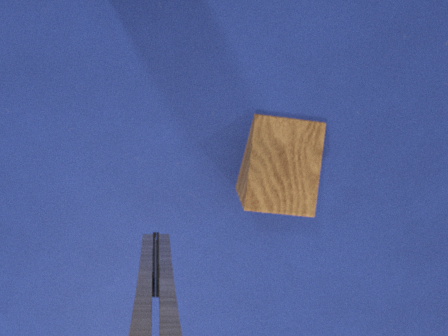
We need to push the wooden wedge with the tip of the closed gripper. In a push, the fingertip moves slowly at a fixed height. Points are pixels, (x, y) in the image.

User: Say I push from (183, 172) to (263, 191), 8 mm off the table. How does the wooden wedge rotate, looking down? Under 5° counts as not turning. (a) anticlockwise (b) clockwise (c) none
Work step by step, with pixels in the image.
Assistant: In the image, it goes mostly right.
The center of mass is at (279, 173).
The push's line passes below the center of mass.
Pushing right, below the center of mass, turns it counterclockwise.
Answer: a
